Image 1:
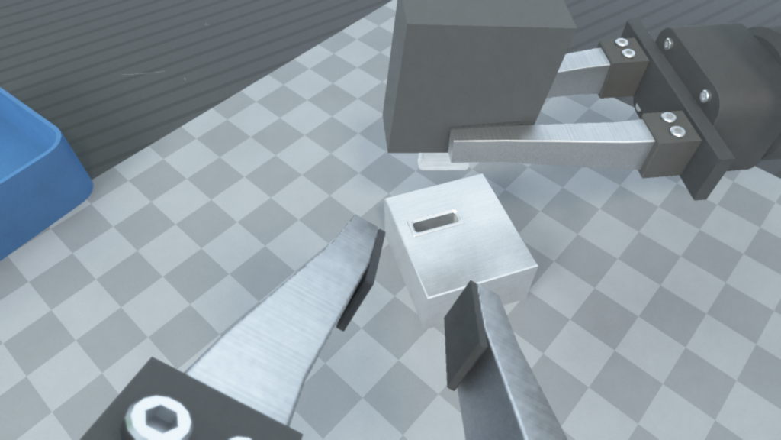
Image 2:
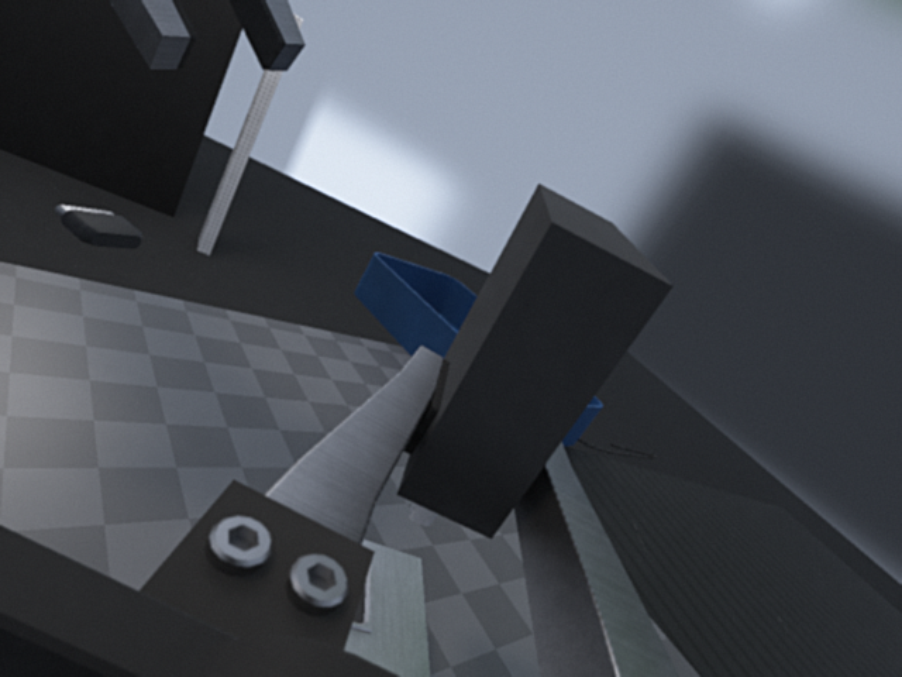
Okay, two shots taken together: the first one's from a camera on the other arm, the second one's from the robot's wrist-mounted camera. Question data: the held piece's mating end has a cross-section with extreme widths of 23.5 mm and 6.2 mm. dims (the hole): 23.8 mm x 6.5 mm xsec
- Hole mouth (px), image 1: (435, 221)
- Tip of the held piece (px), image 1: (443, 165)
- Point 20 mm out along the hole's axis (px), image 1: (438, 195)
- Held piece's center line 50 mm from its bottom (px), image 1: (466, 80)
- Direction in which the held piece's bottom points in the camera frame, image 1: [-0.11, 0.57, 0.81]
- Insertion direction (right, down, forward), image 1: [0.00, 0.61, 0.79]
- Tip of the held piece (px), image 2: (425, 494)
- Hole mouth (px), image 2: (357, 583)
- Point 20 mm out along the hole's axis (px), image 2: (387, 537)
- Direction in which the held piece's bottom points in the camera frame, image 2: [-0.44, 0.80, 0.41]
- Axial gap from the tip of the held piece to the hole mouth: 3.9 cm
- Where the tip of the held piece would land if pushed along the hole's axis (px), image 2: (362, 589)
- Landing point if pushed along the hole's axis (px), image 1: (437, 217)

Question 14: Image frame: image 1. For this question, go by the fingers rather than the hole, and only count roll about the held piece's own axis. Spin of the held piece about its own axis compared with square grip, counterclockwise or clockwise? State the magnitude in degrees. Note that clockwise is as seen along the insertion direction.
0°

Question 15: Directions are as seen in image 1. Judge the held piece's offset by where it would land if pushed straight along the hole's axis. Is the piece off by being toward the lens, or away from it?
Away from the lens, 2 mm.

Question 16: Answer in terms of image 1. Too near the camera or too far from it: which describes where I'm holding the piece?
Too far from it.

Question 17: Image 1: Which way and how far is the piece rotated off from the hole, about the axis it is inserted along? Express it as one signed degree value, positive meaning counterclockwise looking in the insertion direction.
-12°

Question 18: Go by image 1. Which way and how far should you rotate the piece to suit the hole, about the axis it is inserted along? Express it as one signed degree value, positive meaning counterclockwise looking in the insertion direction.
+12°

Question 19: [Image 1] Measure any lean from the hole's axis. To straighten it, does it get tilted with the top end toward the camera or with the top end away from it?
Top away

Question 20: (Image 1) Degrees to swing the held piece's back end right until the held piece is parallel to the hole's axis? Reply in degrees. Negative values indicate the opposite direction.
-6

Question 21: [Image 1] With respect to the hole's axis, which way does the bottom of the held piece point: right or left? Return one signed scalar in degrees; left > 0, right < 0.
6

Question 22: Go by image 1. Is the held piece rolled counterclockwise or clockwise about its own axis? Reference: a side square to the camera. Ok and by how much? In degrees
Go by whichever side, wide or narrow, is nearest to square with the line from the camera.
Counterclockwise, 21°
